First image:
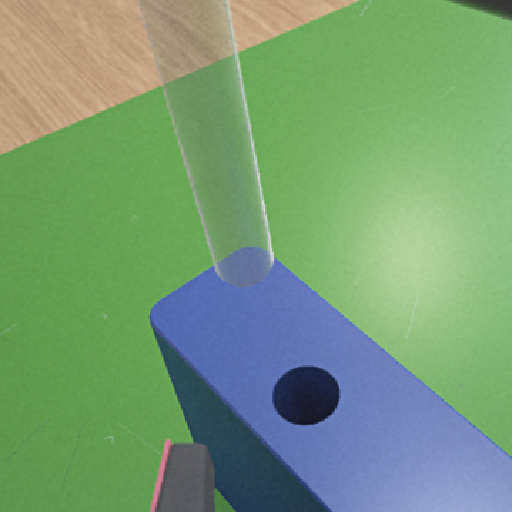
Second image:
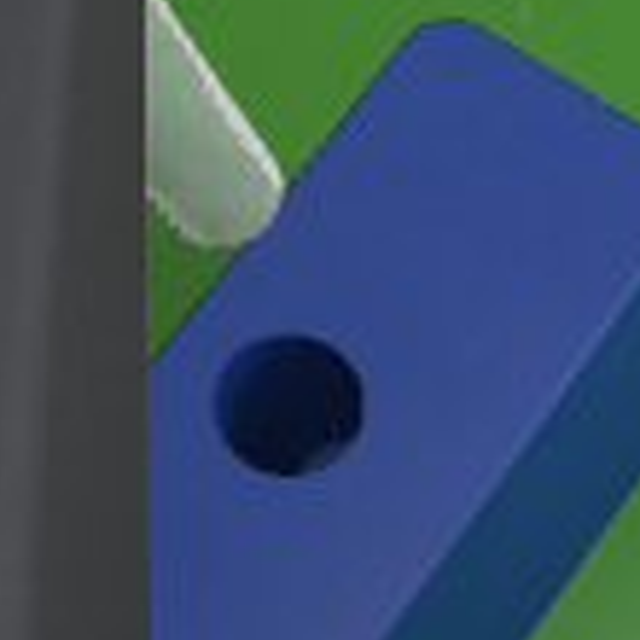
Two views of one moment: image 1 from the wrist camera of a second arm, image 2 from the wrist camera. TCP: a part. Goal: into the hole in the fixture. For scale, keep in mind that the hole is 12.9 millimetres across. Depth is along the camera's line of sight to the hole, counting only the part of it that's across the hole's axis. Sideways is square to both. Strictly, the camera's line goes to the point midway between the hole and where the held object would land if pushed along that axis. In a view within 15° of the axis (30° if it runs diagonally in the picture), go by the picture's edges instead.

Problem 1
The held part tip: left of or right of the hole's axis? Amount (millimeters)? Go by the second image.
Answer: right, 4.8 mm

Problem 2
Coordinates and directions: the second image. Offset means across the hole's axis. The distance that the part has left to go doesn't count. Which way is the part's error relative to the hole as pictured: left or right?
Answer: Right

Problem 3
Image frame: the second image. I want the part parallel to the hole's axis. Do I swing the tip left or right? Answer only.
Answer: left

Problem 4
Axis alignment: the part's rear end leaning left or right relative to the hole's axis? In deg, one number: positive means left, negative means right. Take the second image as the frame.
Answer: 3

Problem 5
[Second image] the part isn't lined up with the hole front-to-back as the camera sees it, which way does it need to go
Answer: forward, toward the camera
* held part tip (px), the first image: [245, 264]
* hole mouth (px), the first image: [306, 394]
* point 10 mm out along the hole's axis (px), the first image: [303, 365]
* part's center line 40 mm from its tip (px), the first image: [194, 49]
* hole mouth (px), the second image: [288, 404]
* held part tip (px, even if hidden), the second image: [224, 193]
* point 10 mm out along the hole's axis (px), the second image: [269, 377]
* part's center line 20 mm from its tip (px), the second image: [151, 100]
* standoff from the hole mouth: 35.2 mm
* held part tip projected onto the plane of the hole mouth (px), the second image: [297, 317]
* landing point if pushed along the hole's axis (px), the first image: [266, 384]
